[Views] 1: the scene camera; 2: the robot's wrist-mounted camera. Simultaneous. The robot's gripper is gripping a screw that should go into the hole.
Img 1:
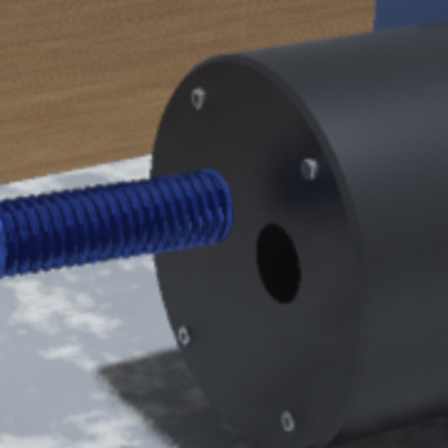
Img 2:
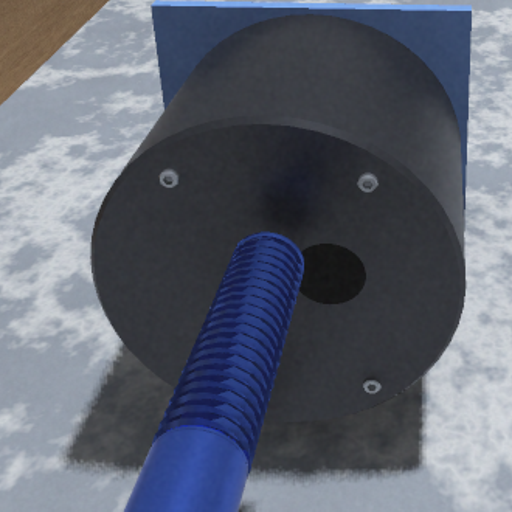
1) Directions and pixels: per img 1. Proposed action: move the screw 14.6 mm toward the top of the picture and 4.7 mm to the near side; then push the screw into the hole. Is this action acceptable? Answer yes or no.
No. That move goes the wrong way. Tilt the screw's rear end 2° toward the bottom of the picture, pivoting on its tip. Shift the screw 14.6 mm toward the bottom of the picture and 4.7 mm to the near side. Then slide it straight in.
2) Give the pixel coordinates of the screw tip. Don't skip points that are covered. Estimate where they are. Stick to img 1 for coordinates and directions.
(215, 205)
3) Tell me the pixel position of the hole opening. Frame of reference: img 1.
(277, 263)
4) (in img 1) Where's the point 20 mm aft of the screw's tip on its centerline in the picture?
(131, 218)
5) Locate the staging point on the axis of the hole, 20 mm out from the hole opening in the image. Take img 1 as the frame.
(195, 281)
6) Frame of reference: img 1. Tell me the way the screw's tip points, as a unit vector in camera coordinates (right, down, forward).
[0.82, -0.10, 0.56]
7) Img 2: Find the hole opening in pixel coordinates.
(328, 274)
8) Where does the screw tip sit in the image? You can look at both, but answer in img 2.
(269, 261)
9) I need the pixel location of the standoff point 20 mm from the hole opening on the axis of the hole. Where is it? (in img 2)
(315, 337)
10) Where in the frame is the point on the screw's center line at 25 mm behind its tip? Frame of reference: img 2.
(240, 342)
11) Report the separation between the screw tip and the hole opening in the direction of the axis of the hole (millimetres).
9.3 mm
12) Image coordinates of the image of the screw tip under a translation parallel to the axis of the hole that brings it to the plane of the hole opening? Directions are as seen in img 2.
(277, 235)
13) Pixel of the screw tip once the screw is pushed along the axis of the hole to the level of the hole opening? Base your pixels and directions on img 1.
(252, 198)
